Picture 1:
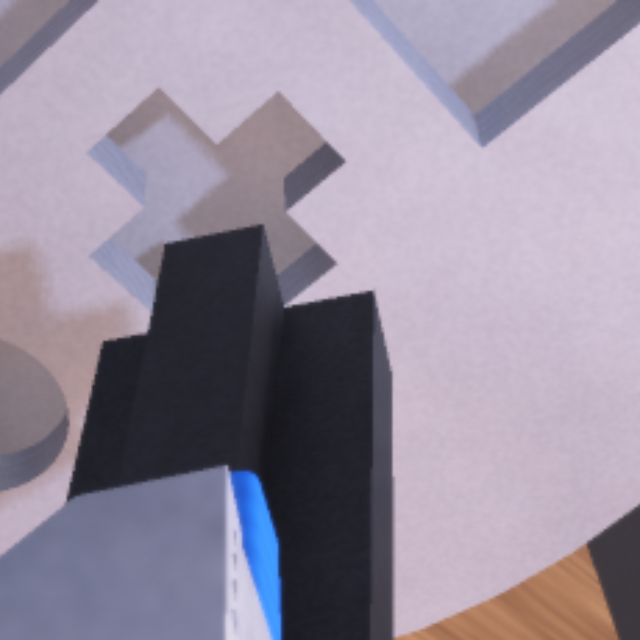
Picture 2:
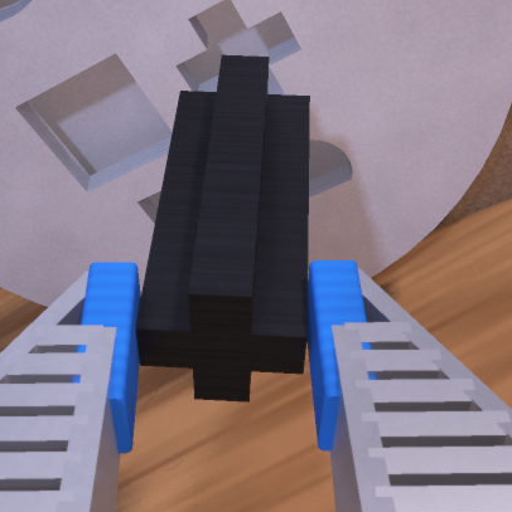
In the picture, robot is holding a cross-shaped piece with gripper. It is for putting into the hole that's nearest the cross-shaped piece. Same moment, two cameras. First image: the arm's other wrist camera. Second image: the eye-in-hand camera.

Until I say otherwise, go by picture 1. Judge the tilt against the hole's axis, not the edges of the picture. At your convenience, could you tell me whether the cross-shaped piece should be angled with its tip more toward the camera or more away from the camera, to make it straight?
Toward

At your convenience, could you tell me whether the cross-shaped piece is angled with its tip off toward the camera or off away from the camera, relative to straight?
Away

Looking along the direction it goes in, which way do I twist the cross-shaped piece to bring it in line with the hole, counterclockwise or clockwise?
Twist it 29° counterclockwise.

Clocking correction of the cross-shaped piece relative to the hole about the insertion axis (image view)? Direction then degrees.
CCW 29 deg

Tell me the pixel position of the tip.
[248, 358]

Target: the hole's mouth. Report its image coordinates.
[215, 209]

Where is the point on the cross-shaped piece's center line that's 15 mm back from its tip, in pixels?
[237, 456]

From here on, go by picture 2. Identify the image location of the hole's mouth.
[238, 57]

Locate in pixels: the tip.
[244, 112]

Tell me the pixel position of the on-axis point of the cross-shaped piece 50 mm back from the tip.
[223, 322]

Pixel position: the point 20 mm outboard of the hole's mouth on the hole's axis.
[240, 111]

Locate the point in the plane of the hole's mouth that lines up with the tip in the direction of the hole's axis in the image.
[241, 45]

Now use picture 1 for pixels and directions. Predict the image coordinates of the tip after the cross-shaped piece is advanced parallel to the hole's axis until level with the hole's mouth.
[244, 210]

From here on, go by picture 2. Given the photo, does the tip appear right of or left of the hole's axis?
Right
